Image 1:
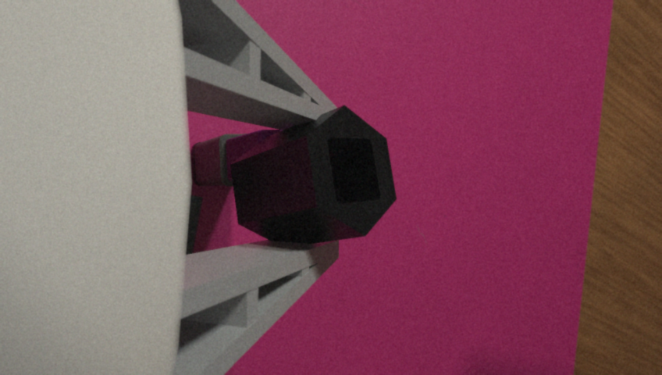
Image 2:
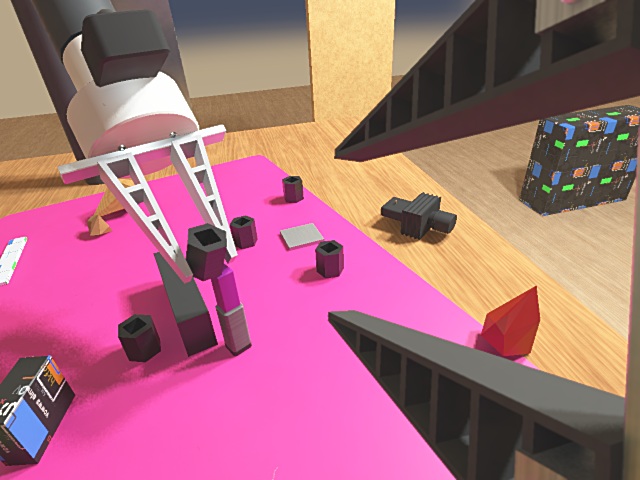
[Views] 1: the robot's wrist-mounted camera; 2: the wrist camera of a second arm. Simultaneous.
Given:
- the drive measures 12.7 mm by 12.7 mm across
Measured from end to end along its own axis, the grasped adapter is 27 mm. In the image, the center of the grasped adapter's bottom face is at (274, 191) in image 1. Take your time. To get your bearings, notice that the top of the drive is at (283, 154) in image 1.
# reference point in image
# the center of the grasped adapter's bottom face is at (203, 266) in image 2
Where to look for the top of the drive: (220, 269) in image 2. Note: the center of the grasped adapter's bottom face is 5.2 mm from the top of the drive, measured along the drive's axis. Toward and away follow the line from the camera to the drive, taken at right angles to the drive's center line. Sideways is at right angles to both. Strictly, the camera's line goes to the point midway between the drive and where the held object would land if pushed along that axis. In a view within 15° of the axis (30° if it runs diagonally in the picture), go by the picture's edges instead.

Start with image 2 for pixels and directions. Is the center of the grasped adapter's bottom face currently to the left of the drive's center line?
yes

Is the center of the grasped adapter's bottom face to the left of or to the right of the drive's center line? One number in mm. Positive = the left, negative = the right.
10.1

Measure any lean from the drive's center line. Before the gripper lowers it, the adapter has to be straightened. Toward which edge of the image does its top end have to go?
Left

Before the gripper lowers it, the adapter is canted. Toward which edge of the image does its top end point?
Right

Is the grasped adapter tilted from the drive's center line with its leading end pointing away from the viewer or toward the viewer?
away

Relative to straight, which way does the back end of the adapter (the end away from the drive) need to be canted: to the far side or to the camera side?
Far side
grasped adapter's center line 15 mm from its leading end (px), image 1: (316, 180)
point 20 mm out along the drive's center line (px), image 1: (316, 150)
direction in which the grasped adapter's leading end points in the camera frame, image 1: [-0.68, 0.18, 0.71]
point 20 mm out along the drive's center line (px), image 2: (214, 245)
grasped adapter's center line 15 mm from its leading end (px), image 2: (205, 250)
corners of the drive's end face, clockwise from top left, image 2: (209, 270), (223, 263), (231, 269), (217, 277)
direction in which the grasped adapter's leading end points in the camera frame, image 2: [-0.28, 0.73, 0.62]
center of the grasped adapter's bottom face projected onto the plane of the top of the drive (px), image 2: (205, 272)
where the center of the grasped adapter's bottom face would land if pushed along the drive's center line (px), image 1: (267, 191)

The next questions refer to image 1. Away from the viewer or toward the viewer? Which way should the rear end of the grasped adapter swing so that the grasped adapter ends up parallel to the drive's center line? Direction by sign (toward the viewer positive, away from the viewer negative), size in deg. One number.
18
